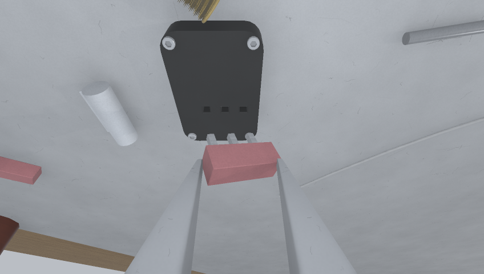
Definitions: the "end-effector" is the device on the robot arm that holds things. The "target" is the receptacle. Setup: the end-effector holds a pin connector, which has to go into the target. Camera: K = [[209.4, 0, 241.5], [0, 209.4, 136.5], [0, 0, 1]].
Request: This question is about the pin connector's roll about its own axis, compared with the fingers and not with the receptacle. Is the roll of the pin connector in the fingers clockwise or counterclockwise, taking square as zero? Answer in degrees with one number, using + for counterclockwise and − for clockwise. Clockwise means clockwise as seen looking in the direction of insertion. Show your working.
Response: Across its leading end, its midline runs from (206, 136) to (251, 135)
Square in the fingers, that would run from (206, 141) to (253, 129)
So it's rolled about 18° clockwise
=> -18

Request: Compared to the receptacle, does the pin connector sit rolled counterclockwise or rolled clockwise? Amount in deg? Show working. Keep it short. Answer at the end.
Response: Across its leading end, its midline runs from (206, 136) to (251, 135)
Matched to the receptacle, that would run from (206, 141) to (253, 129)
So it's rolled about 18° clockwise
=> 18° clockwise

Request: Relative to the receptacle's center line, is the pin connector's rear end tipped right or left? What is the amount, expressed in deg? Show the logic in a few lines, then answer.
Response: Leading end at (230, 135)
20 mm back along its center line: (242, 163)
If it were straight, that would be at (229, 164)
The difference has a component of 13.0 px right
At about 1.98 px/mm, that's 13.0 / 1.98 = 6.6 mm
Its rear end leans asin(6.6 / 20) = 19° that way, so its leading end points left
=> 19° right
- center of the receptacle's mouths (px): (224, 109)
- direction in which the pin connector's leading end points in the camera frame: [-0.34, -0.70, 0.63]
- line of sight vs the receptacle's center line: 40°
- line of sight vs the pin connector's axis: 49°
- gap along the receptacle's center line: 23.9 mm
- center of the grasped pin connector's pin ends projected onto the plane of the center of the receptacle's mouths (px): (231, 108)
